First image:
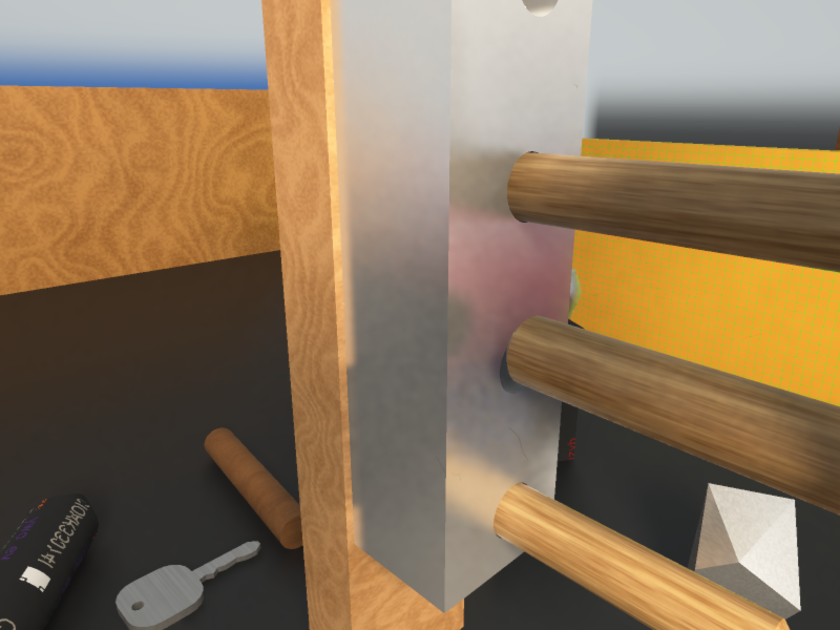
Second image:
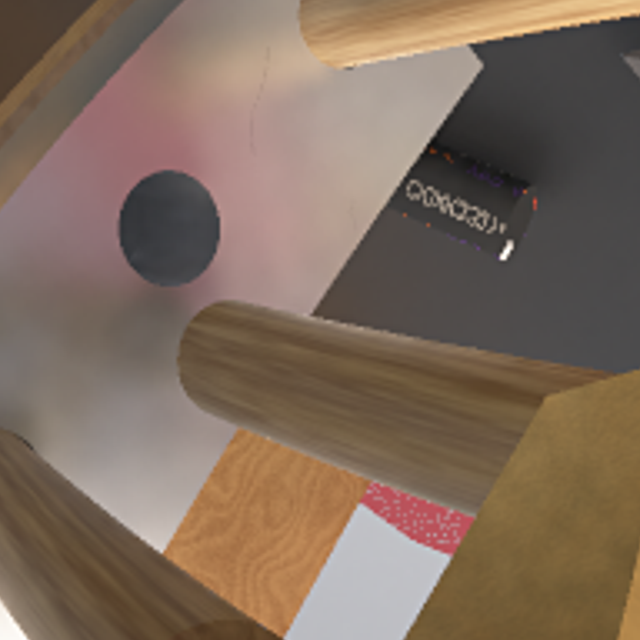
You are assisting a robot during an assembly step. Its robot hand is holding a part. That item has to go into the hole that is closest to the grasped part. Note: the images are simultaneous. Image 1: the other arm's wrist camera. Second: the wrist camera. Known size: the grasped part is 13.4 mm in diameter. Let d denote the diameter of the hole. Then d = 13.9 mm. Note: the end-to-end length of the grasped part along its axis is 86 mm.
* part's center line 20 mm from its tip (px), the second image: (319, 387)
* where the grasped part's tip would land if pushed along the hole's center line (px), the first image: (488, 335)
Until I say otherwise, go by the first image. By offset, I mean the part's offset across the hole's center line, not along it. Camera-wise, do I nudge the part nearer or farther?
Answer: farther
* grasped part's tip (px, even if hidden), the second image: (222, 356)
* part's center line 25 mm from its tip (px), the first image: (643, 390)
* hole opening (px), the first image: (520, 363)
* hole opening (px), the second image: (170, 228)
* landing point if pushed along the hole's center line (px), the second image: (190, 347)
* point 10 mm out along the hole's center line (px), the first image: (558, 377)
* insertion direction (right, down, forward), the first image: [-0.70, -0.23, 0.68]
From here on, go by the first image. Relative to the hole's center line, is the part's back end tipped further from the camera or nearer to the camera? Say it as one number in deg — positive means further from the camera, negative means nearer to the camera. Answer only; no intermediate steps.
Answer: -2
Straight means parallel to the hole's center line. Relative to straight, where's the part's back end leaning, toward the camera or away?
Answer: It's leaning toward the camera.
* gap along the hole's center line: 9 mm
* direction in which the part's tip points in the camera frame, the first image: [-0.67, -0.24, 0.70]
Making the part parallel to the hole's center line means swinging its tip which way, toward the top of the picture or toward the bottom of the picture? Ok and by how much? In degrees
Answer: down, 1°
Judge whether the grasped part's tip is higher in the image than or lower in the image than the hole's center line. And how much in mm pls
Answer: higher, 3 mm
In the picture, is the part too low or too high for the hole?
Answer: It's too high in the picture.
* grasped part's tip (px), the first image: (524, 347)
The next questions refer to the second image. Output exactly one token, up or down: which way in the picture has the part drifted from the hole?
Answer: down
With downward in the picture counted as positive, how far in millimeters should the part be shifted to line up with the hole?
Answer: -14 mm
